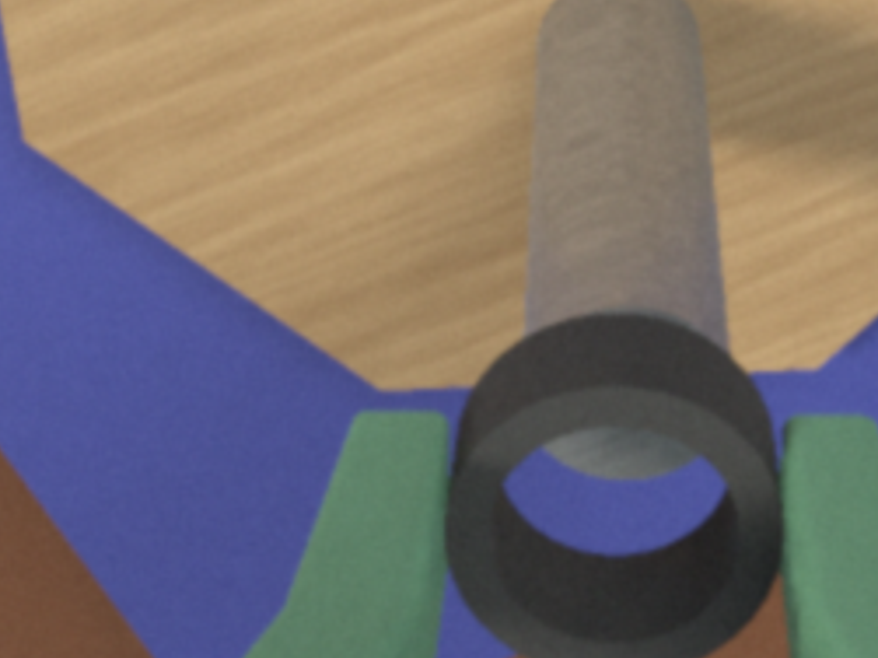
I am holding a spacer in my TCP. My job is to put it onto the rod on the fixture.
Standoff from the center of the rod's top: 13 mm
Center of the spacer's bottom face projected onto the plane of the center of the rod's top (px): (613, 355)
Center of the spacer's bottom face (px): (615, 453)
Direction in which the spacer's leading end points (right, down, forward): [0.00, -0.29, 0.96]
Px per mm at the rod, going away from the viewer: 9.3
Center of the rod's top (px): (627, 395)
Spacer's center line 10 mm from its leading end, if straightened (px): (616, 539)

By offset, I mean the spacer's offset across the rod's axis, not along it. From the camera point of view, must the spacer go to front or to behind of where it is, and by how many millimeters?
To behind, 4 mm

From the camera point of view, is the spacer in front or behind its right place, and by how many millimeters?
In front, 4 mm
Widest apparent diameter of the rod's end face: 213 px
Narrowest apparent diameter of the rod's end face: 172 px
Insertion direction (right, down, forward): [-0.02, -0.39, 0.92]

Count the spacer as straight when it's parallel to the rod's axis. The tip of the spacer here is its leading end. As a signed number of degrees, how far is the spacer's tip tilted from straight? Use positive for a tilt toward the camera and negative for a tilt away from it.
-6°

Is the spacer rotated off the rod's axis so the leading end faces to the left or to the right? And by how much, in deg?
1° right

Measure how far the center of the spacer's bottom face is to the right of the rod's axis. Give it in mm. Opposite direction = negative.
-1
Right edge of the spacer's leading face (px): (775, 450)
